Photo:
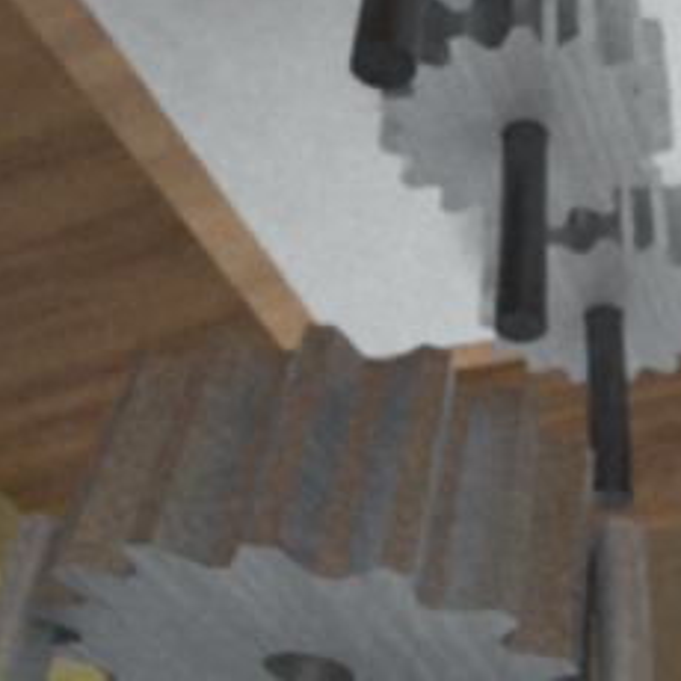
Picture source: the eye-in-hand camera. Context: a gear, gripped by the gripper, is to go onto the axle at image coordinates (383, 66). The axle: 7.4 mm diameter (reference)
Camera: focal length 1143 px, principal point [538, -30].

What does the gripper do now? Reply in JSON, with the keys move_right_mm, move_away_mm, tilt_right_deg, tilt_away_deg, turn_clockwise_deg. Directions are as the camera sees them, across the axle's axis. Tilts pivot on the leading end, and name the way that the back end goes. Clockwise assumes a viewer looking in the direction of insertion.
{"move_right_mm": -3.2, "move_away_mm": -20.0, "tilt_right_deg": 5, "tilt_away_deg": -1, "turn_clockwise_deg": 0}
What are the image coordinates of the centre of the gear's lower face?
[356, 463]
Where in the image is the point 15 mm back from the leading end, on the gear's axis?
[317, 630]
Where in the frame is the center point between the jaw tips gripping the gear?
[334, 537]
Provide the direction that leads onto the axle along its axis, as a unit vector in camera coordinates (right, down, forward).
[0.01, -0.64, 0.76]
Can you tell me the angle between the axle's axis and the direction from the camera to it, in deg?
46 degrees
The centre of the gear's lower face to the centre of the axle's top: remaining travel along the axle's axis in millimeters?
34.0 mm
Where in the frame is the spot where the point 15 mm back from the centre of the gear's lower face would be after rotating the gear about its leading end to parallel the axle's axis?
[333, 631]
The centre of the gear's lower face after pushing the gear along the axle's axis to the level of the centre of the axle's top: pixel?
[394, 187]
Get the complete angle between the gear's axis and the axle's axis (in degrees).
5 degrees
